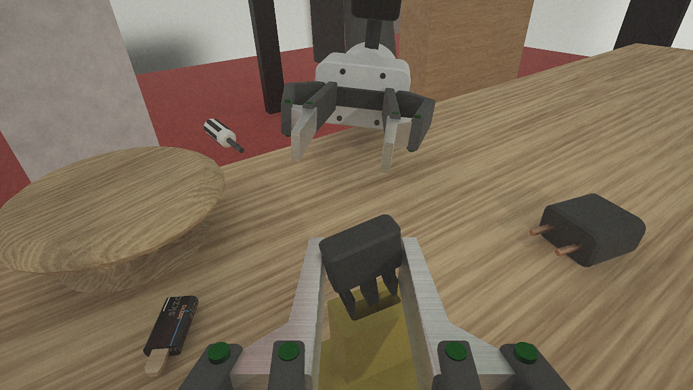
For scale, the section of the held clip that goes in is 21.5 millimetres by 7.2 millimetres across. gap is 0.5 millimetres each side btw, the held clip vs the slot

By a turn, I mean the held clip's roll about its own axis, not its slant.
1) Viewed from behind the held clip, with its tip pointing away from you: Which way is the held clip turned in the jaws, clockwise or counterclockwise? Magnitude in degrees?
23.6 deg counterclockwise
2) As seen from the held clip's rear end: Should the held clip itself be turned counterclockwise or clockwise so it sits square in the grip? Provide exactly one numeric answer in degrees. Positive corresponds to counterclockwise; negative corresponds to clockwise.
-23.6
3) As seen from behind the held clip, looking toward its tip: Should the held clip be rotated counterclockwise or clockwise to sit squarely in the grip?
clockwise
